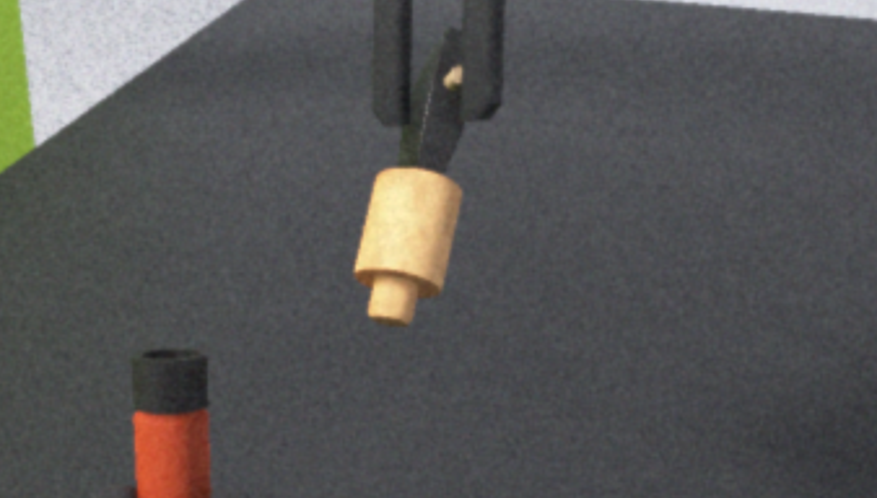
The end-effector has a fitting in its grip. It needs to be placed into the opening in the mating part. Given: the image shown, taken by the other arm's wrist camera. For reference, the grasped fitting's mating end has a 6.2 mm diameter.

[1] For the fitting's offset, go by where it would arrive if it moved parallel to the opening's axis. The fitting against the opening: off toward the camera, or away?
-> away
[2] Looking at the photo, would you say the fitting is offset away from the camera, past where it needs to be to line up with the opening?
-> Yes
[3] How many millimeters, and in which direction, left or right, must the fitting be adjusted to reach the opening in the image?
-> 29 mm, left
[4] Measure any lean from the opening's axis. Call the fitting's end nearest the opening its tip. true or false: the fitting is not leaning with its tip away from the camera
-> true
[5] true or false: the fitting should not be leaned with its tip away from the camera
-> false
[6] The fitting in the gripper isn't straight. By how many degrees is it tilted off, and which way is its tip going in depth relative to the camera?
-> 21.9°, tip toward the camera
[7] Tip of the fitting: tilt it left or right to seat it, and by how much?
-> Right by 14.2°
